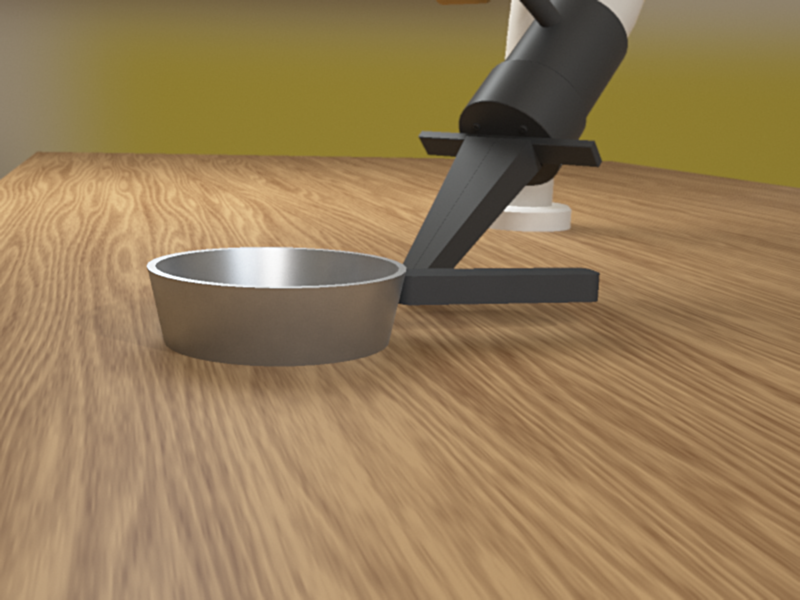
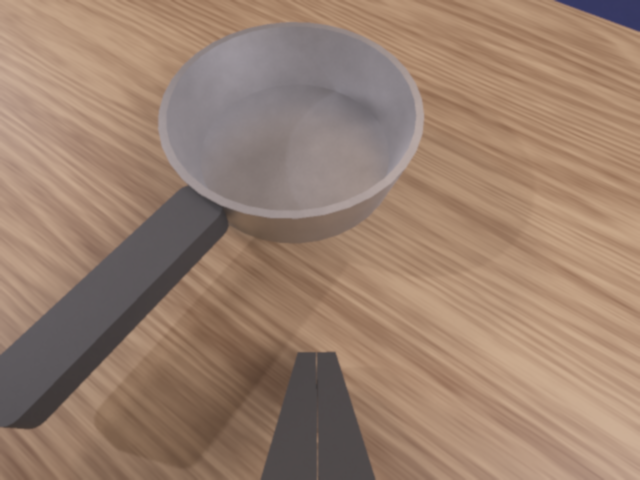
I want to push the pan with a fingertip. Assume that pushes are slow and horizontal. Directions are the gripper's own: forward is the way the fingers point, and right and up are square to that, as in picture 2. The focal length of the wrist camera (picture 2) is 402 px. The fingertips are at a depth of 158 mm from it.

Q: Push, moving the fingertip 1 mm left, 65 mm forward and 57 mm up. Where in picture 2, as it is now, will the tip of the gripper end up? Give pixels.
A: (312, 183)

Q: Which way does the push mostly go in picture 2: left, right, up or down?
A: up

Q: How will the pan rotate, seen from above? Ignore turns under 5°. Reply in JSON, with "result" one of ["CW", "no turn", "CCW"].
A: {"result": "CCW"}
